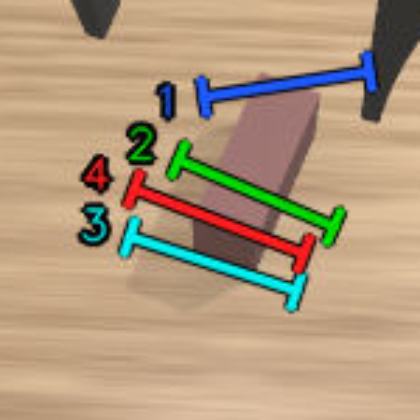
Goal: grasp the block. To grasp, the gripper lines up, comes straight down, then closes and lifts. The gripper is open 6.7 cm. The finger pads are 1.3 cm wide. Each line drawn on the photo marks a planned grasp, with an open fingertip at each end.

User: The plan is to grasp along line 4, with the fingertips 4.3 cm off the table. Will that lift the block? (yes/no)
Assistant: no
